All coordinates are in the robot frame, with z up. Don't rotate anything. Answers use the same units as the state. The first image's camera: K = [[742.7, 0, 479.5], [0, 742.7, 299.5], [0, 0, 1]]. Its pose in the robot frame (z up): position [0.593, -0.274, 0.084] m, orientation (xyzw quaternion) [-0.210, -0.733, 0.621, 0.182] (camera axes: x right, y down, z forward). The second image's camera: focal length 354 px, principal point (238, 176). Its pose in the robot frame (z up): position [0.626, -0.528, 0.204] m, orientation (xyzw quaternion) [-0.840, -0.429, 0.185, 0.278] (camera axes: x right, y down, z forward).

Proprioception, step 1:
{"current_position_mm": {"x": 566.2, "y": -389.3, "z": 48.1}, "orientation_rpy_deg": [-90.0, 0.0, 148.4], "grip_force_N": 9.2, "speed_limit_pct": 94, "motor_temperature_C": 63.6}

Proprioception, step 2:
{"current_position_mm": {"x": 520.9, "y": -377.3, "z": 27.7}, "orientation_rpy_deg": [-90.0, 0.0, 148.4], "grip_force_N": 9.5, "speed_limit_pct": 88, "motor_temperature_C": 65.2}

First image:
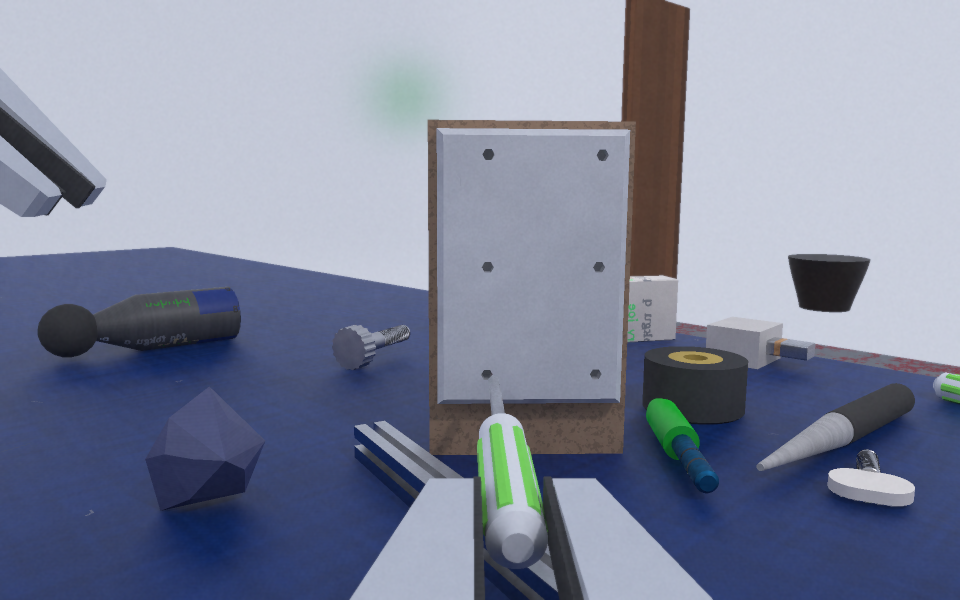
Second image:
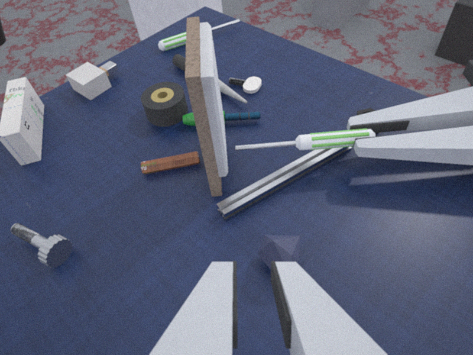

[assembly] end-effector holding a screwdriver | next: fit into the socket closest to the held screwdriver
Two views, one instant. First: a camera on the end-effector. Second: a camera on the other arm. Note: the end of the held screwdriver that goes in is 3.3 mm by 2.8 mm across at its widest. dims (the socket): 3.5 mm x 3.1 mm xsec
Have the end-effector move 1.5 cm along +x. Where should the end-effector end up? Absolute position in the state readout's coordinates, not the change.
{"x": 535.9, "y": -377.3, "z": 27.7}

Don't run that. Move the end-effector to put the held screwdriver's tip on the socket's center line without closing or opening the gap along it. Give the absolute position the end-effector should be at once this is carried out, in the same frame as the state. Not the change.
{"x": 522.2, "y": -378.1, "z": 27.6}

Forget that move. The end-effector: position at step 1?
{"x": 566.2, "y": -389.3, "z": 48.1}
